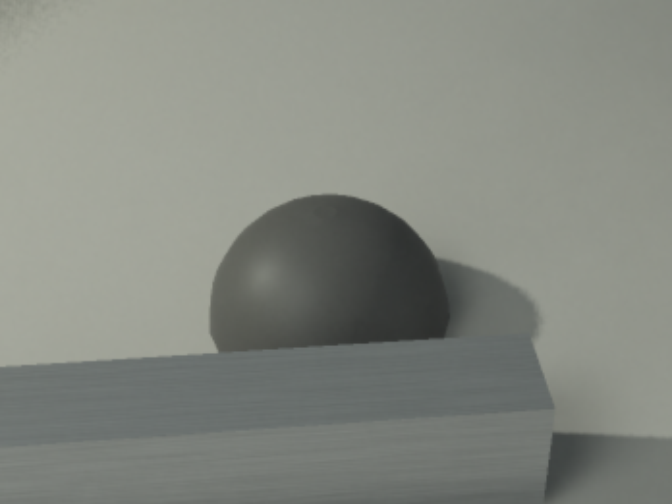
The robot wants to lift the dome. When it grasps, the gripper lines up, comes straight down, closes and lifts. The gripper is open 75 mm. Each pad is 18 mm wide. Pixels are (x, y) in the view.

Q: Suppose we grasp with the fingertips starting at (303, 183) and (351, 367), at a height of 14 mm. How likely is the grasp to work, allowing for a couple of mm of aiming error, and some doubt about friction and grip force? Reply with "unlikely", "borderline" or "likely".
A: borderline
